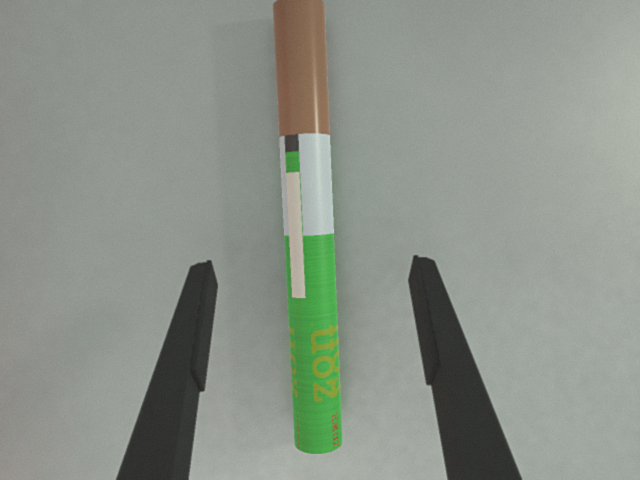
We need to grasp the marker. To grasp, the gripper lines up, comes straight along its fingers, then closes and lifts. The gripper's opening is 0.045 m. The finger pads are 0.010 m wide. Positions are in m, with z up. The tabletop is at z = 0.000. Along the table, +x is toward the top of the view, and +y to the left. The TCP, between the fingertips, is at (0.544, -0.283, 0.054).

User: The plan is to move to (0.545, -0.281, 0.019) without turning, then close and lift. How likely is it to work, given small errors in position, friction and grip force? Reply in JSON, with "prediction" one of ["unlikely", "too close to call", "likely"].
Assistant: {"prediction": "unlikely"}

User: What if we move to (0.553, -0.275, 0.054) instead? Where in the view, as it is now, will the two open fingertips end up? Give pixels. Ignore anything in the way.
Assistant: (182, 233) and (379, 228)
